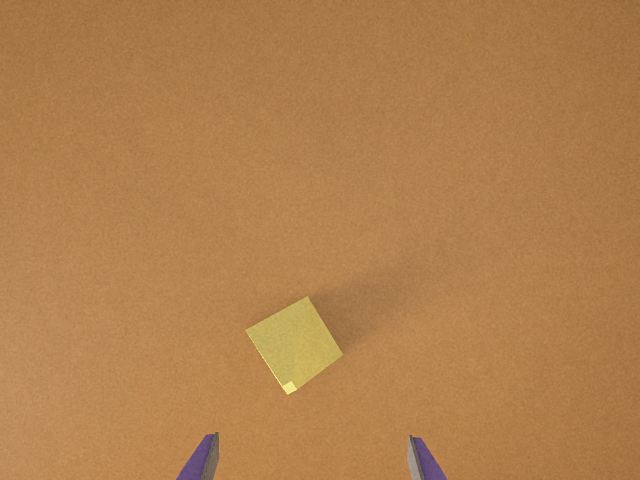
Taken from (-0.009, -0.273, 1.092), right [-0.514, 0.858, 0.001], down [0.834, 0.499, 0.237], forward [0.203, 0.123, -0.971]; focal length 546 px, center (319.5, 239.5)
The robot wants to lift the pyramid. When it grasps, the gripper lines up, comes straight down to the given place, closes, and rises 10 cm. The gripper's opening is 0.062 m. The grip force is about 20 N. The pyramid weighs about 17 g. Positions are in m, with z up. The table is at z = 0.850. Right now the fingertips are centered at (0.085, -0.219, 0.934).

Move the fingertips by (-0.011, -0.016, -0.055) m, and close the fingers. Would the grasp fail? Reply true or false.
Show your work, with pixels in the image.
Open fingertips: (222, 328) and (370, 330)
Their height above the table: 0.029 m
Way in: clear.
Between the pads: nothing. They close 0.005 m to the side of it.
Answer: true

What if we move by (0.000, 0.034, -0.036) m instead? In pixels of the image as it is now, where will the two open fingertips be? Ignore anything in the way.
(309, 428) and (464, 431)

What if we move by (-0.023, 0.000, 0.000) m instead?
(254, 388) and (447, 392)
